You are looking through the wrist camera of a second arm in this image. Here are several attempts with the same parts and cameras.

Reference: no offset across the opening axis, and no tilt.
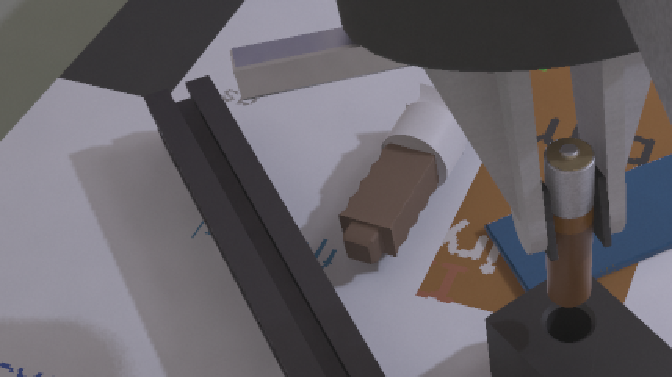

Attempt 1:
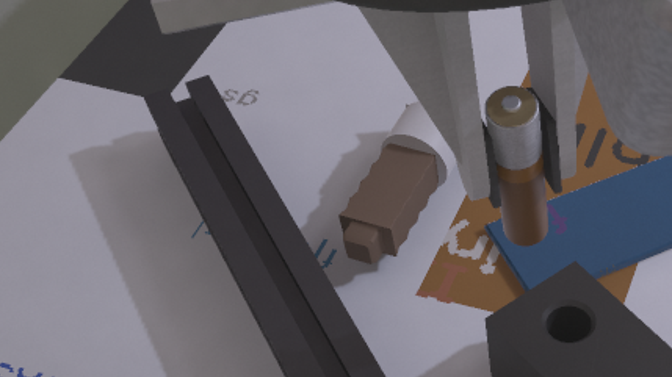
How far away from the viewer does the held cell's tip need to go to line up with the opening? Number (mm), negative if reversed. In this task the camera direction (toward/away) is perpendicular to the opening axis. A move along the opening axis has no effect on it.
-9

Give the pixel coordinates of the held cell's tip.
[526, 227]

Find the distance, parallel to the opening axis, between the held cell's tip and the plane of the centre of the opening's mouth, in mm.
25 mm

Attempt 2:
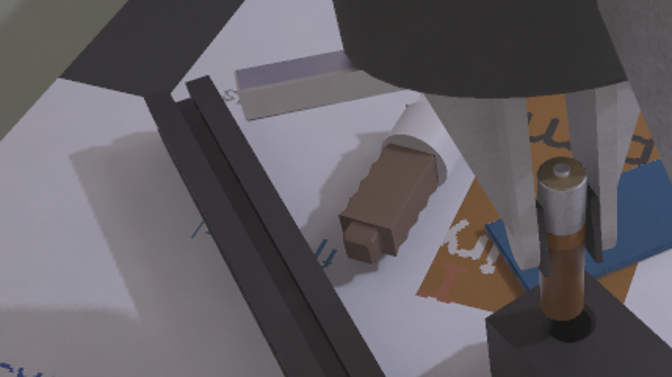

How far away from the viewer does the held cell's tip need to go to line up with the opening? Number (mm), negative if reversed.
-1

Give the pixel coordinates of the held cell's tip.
[562, 304]

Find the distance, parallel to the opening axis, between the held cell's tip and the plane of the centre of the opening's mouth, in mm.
5 mm

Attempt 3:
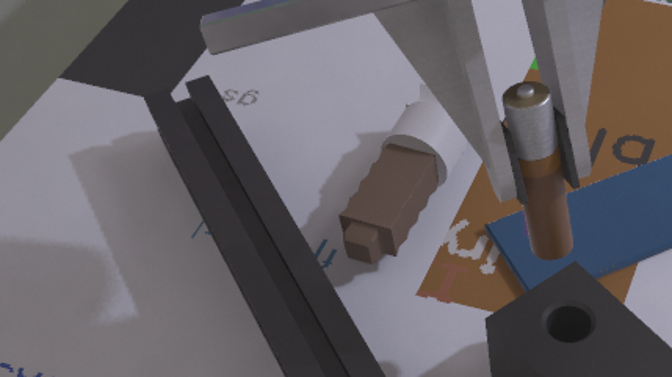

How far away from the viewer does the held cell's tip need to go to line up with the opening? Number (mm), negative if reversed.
-14

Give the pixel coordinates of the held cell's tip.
[552, 246]

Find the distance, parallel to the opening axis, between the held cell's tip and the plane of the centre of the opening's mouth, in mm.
12 mm

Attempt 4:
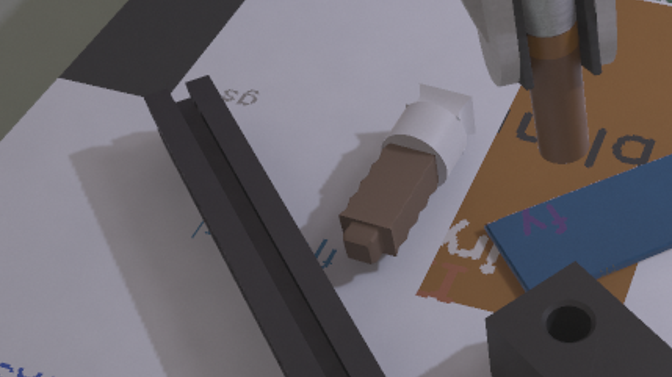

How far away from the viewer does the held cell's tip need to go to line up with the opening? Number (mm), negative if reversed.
-3

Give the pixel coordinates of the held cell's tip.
[564, 147]

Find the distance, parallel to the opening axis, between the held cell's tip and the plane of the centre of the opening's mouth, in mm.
54 mm

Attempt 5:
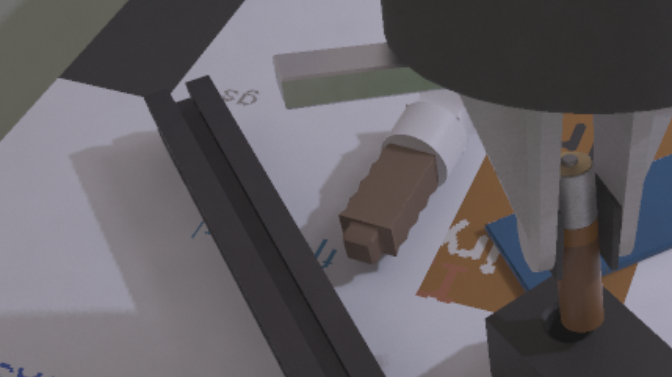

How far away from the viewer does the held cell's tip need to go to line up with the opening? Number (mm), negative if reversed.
2

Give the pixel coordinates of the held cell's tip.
[582, 319]

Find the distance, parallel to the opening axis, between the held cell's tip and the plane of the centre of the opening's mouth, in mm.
4 mm

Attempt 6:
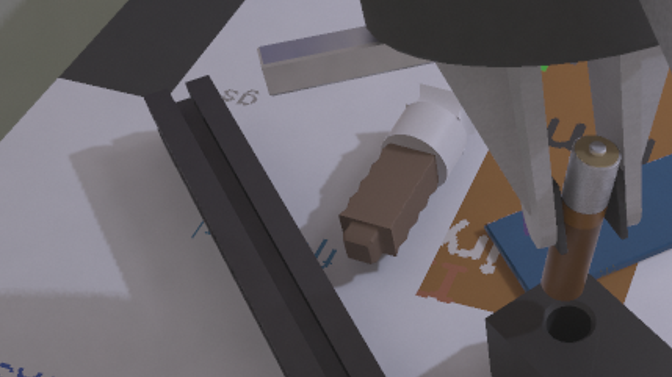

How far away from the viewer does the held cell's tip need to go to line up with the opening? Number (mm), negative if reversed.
-5

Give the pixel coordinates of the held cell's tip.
[562, 285]

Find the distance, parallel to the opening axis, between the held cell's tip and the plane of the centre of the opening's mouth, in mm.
8 mm

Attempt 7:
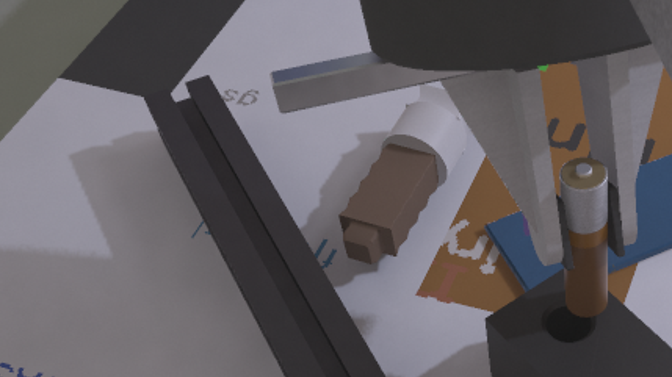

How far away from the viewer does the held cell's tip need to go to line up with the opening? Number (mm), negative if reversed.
-6

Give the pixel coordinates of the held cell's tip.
[586, 301]

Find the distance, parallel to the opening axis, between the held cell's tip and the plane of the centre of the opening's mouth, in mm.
0 mm
